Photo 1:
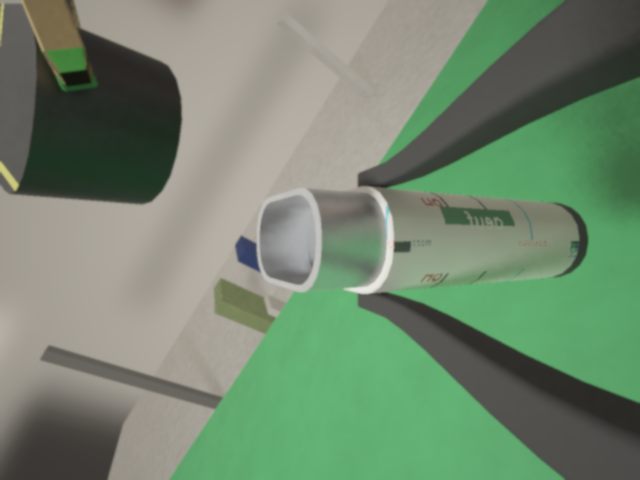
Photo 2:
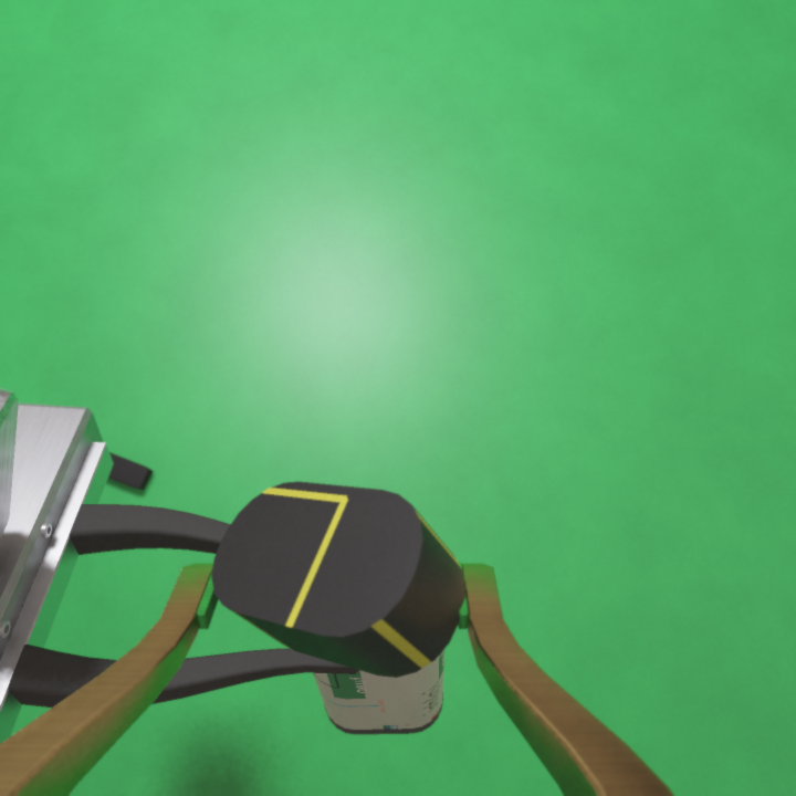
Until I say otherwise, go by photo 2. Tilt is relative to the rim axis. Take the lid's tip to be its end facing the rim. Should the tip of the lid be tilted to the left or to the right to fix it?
The tip should be tilted to the left.
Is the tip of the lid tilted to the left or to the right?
The tip is tilted to the right.
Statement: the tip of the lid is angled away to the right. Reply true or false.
true
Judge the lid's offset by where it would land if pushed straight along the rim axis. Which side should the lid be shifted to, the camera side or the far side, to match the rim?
The far side, 28.7 mm.
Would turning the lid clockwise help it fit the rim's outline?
No.
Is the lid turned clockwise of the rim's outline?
Yes.
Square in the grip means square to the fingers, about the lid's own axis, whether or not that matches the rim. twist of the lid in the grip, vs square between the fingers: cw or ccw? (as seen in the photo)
cw
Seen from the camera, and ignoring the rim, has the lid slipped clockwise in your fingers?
Yes
